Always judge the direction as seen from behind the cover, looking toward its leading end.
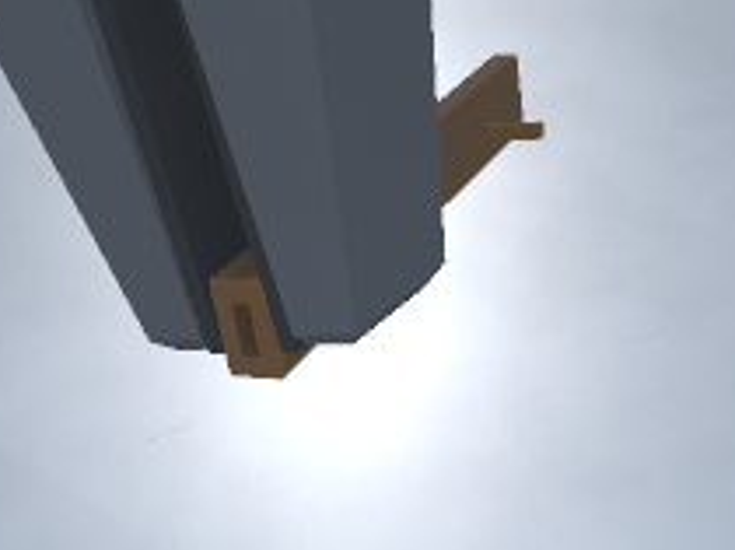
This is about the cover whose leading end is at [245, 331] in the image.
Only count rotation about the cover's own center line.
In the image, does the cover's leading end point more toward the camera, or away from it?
Toward
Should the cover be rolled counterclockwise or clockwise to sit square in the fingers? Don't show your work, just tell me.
Clockwise
